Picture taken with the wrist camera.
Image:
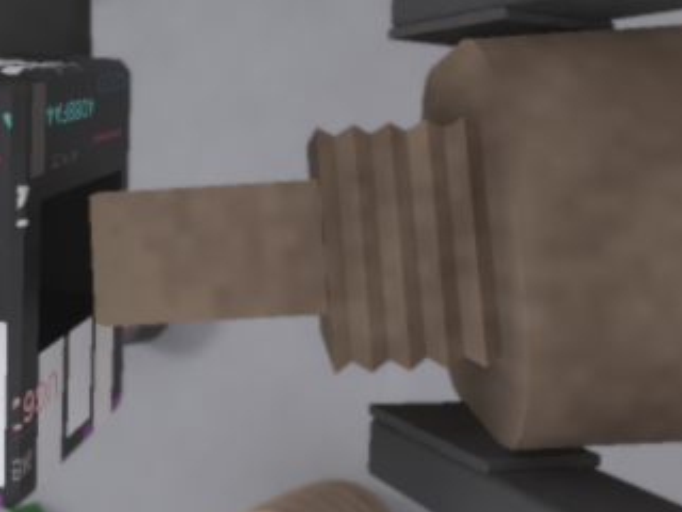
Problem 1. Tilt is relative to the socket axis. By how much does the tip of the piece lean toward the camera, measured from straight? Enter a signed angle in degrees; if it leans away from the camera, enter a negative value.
11°

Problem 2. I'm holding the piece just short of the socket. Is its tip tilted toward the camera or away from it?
Toward the camera.

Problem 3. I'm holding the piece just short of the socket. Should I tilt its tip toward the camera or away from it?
Away from the camera.

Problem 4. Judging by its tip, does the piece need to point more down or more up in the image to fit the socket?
up
